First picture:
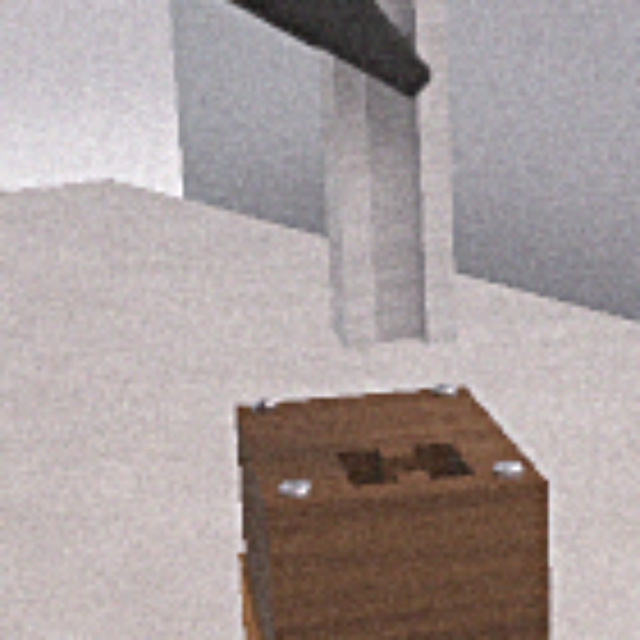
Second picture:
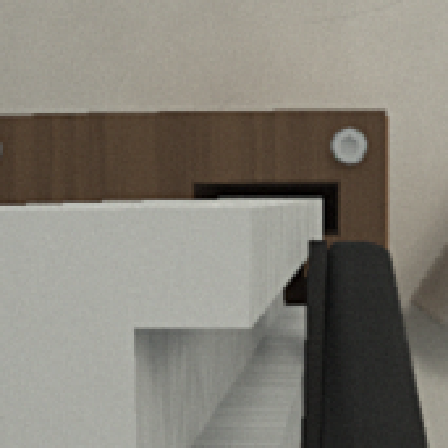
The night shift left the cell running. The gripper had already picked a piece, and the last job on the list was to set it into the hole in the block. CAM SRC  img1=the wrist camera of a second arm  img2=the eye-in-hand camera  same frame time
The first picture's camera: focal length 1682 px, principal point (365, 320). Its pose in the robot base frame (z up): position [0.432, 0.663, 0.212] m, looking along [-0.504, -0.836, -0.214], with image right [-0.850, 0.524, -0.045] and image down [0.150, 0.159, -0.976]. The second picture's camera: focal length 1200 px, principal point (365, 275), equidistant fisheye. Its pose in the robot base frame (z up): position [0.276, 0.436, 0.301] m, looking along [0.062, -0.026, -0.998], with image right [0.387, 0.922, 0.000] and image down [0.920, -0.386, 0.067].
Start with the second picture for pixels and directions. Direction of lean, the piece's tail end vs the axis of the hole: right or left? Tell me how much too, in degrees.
0°
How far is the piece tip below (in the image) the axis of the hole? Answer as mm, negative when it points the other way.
+1
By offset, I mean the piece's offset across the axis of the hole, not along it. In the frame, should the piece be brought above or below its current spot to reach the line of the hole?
Above
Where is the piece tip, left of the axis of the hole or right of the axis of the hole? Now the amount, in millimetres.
0 mm
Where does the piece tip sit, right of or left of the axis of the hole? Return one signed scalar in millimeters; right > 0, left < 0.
0
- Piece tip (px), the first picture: (392, 335)
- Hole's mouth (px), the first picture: (403, 462)
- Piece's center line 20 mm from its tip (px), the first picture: (388, 223)
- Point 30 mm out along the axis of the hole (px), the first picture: (396, 297)
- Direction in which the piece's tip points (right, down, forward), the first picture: [0.04, 0.97, 0.22]
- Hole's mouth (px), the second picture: (265, 256)
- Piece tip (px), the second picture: (249, 272)
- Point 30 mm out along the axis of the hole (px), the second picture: (245, 268)
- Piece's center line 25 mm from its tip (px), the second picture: (229, 287)
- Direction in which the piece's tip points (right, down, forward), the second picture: [-0.01, -0.07, 1.00]
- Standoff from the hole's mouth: 23 mm
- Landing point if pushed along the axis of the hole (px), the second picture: (264, 262)
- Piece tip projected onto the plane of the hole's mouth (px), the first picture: (398, 462)
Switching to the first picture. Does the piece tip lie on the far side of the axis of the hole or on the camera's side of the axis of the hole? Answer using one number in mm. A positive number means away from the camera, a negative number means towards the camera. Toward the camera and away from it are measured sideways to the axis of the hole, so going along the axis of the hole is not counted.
0
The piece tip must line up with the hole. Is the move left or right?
Right
